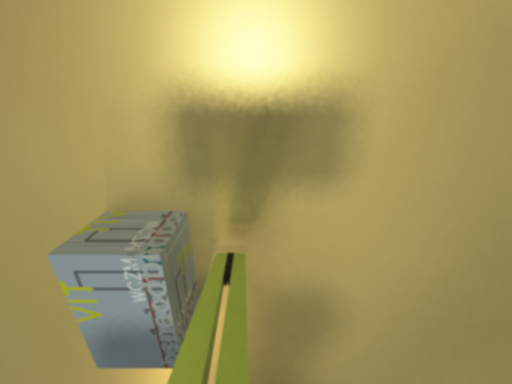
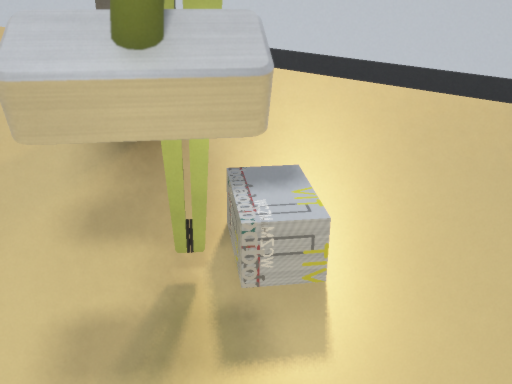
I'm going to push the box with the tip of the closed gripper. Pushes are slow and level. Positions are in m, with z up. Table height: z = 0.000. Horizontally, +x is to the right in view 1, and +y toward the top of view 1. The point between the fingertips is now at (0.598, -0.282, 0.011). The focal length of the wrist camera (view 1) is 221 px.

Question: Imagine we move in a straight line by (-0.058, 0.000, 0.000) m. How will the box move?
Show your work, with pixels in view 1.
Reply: The push goes from (231, 257) to (114, 256).
In view 1, it goes mostly left.
The center of mass is at (143, 287). Projected to the push's height, it's at (149, 278).
The push's line passes above the center of mass.
Pushing left, above the center of mass, turns it counterclockwise.
Answer: It slides, and turns counterclockwise by about 50° (seen from above).
